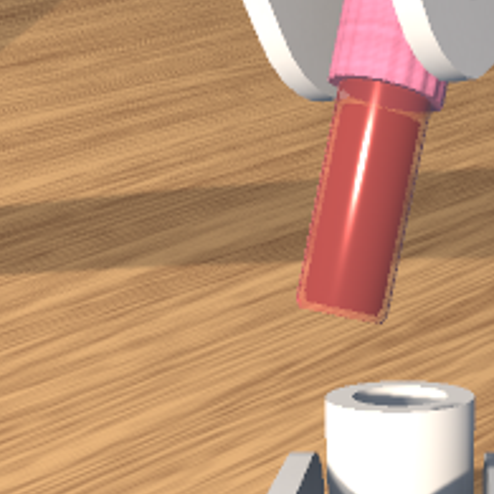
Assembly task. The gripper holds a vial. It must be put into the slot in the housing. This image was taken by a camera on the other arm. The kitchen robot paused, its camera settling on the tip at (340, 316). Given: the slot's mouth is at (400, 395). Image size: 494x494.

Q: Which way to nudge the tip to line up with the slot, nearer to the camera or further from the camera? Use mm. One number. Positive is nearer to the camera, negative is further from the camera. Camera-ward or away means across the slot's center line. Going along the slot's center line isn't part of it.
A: -10.6
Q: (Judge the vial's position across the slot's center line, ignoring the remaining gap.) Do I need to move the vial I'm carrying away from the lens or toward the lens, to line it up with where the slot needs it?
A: I need to move it away from the lens.
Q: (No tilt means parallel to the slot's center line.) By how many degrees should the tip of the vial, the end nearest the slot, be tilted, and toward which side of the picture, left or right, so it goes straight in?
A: 12.6° to the right
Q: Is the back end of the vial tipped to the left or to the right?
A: right
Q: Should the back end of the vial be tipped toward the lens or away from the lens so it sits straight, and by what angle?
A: Toward the lens, 7.4°
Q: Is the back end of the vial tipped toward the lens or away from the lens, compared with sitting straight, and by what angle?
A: Away from the lens, 7.4°
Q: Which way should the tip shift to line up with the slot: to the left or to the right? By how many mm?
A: Right, 6.7 mm
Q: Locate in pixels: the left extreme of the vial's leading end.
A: (299, 307)
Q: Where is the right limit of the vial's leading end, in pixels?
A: (381, 324)
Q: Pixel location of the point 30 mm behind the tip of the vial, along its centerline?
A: (396, 39)
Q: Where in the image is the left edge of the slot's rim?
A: (352, 396)
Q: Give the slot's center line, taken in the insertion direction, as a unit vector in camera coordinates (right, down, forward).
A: [0.00, 0.98, 0.20]
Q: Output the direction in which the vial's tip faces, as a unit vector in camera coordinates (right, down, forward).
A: [-0.21, 0.98, 0.06]
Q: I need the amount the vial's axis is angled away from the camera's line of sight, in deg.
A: 89.7°
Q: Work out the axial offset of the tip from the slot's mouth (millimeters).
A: 11.2 mm
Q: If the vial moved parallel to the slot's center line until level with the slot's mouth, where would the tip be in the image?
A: (342, 416)
